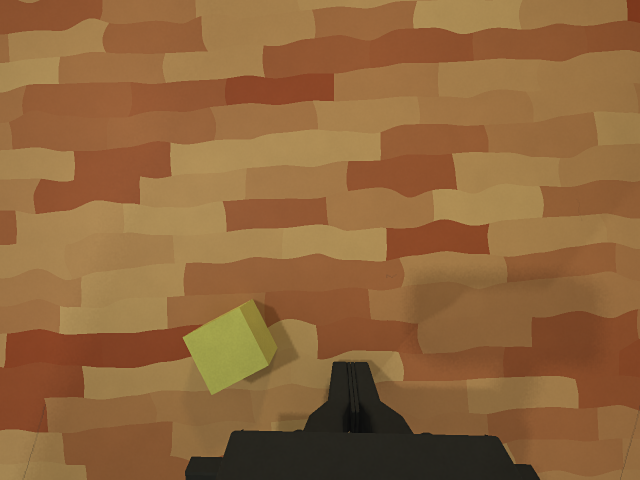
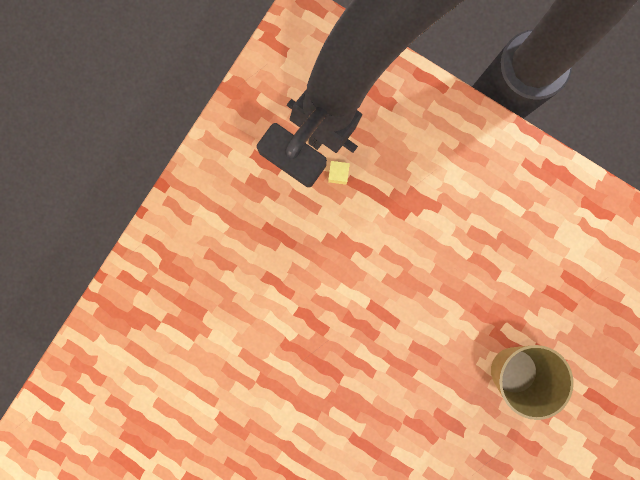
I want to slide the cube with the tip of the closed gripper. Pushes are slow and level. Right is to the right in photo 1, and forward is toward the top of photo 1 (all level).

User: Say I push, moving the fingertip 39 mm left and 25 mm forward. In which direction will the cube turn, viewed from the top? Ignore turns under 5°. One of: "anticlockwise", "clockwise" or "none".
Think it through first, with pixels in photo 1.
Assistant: The push goes from (350, 377) to (257, 316).
In photo 1, it goes mostly left.
The center of mass is at (233, 343). Projected to the push's height, it's at (238, 338).
The push's line passes above the center of mass.
Pushing left, above the center of mass, turns it counterclockwise.
Answer: anticlockwise

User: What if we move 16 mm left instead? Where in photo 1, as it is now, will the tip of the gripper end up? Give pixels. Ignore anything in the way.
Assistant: (312, 376)

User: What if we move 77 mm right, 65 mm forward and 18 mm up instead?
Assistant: (565, 217)

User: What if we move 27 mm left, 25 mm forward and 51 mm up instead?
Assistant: (262, 351)
